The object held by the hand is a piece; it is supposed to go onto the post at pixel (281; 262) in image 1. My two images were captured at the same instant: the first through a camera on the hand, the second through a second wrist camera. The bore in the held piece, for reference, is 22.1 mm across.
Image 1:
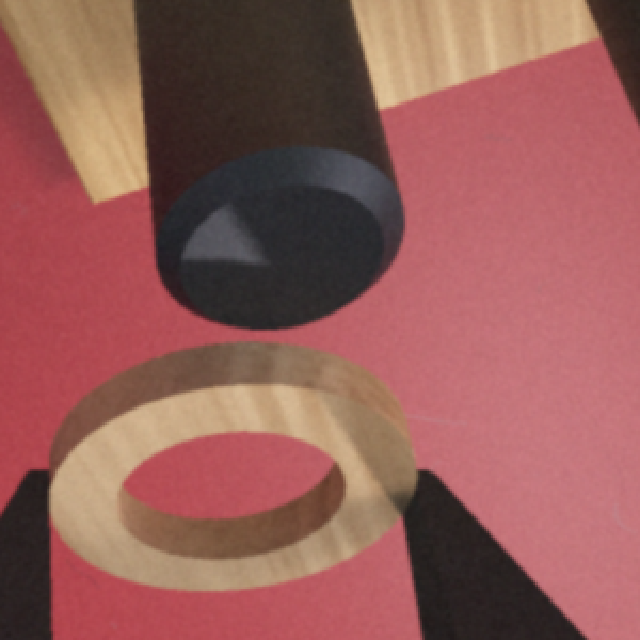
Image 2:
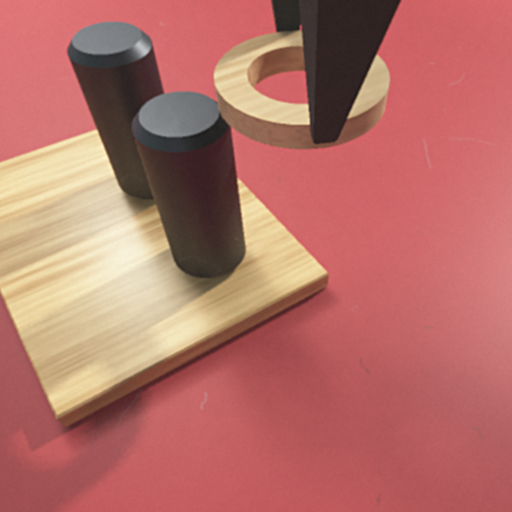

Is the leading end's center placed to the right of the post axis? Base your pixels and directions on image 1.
No
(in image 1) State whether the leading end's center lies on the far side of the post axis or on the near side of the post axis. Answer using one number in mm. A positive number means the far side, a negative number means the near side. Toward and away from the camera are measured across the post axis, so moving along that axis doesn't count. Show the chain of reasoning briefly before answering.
Image 1: leading end at (225, 457), post at (281, 262)
Image 2: leading end at (301, 98), post at (179, 112)
Let g be the gap along the axis, d the offset away from image 1's camera, and s the offset to the right in image 1
s ≈ -7.3 mm
In image 1 it looks 17.7 mm out along the axis: 0.72 g + 0.7 d + 0.03 s = 17.7
In image 2 it looks 25.5 mm across the axis (right is positive): 0.98 d - 0.17 s = 25.5
Solving: g = 0.8 mm, d = 24.8 mm
Final answer: 24.8
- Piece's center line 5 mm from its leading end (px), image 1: (229, 499)
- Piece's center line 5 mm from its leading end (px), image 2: (302, 73)
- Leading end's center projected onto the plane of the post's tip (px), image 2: (301, 104)
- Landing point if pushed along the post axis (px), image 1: (223, 448)
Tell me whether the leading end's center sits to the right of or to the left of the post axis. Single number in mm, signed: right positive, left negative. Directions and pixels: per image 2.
25.6
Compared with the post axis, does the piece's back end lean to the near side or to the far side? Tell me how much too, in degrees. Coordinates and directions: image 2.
0°
